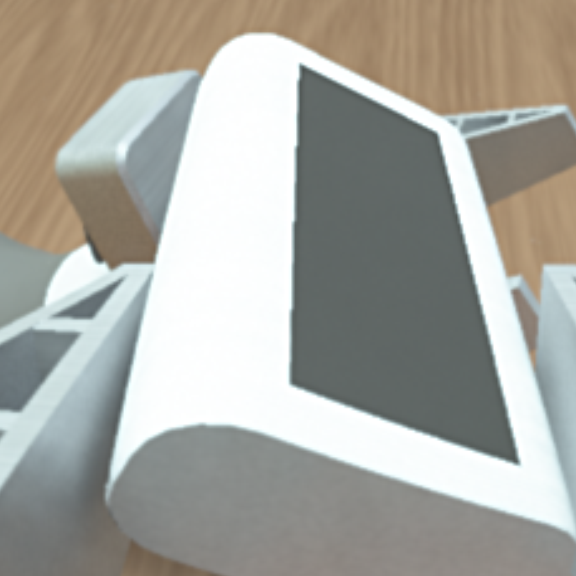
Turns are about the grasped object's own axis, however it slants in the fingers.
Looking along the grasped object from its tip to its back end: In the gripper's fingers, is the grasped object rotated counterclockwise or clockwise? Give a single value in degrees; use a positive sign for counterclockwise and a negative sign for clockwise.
30.3
